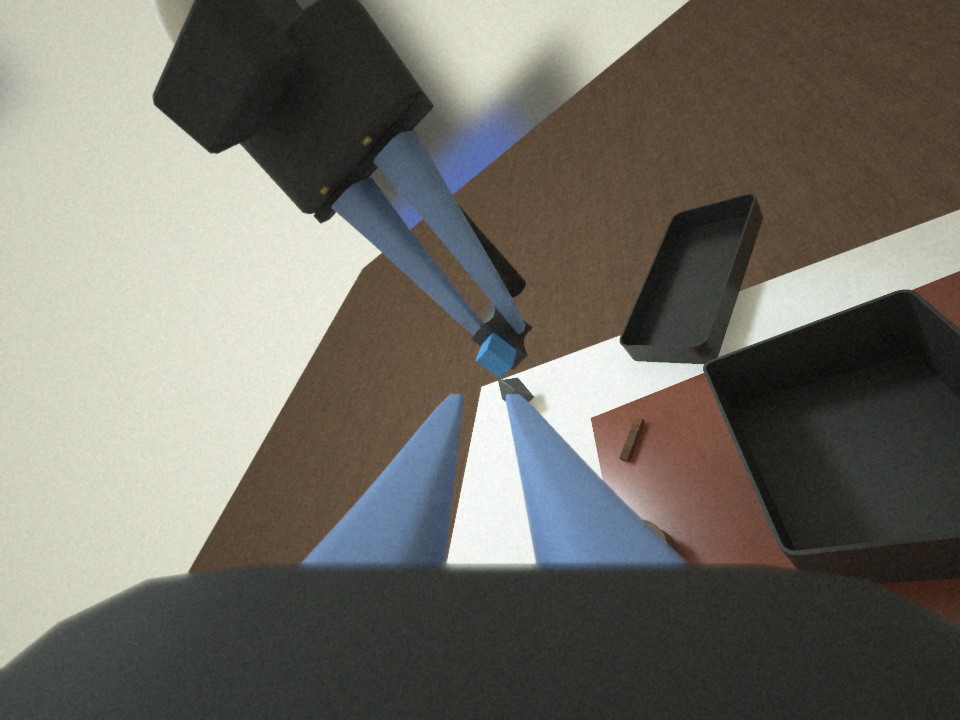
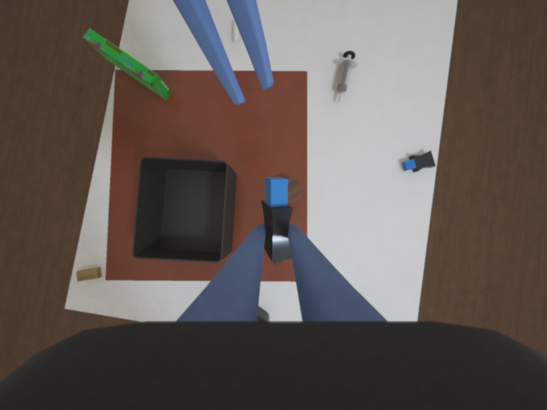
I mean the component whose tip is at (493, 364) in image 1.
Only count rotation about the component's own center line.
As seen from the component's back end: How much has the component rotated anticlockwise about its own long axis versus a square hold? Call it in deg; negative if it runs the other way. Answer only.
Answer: -15.2
